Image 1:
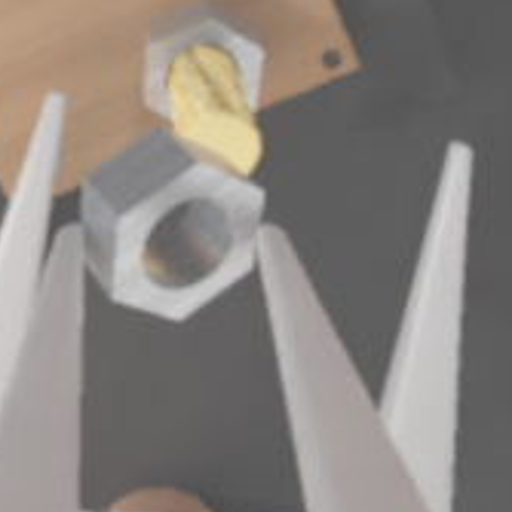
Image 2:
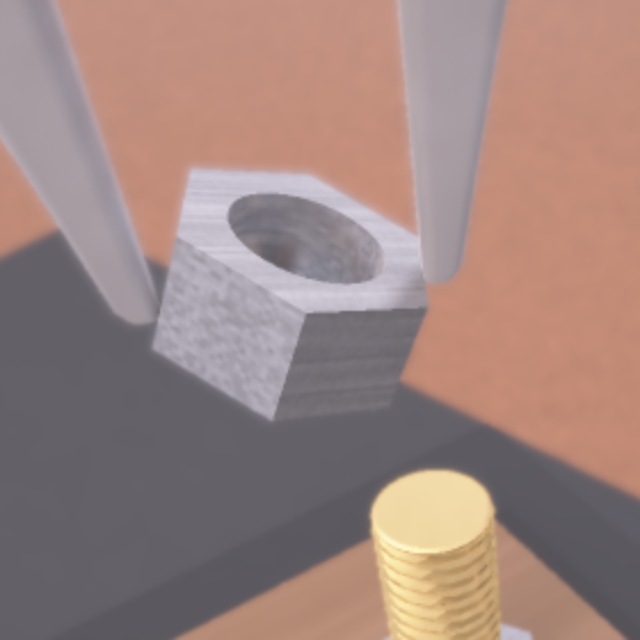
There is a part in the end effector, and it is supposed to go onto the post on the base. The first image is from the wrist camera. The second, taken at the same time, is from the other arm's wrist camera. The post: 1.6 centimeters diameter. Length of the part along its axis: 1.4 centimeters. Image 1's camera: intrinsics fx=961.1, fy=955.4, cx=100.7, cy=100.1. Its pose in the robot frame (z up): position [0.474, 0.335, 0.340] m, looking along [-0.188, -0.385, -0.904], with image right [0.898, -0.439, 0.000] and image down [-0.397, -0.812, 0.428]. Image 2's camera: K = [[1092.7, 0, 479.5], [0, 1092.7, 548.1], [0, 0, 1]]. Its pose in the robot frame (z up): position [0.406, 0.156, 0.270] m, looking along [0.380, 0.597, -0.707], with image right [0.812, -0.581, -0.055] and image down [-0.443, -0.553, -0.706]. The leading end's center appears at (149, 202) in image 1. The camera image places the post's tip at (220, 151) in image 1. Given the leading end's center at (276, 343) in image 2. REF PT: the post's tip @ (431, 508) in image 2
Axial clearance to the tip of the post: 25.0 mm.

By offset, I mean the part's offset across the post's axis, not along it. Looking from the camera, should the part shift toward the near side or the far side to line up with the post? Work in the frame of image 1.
Far side
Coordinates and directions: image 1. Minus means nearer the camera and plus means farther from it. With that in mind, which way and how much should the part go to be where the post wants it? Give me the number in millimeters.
+6.2 mm
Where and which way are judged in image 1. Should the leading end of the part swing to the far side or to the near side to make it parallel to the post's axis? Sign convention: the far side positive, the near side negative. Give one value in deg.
5
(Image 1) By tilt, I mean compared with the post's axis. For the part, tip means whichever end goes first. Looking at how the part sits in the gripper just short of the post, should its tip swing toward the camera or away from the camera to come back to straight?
Its tip should swing 5° away from the camera.
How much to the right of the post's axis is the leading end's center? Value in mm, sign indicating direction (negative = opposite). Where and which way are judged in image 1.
-14.0
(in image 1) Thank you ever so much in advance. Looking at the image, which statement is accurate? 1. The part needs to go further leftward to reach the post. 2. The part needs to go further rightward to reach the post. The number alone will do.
2
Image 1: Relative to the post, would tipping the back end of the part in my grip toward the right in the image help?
No
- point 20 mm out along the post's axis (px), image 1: (233, 205)
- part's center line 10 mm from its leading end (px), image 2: (299, 266)
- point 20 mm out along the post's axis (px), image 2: (416, 379)
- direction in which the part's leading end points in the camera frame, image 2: [-0.36, 0.70, 0.62]
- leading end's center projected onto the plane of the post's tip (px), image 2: (312, 506)
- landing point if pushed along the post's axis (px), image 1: (143, 134)
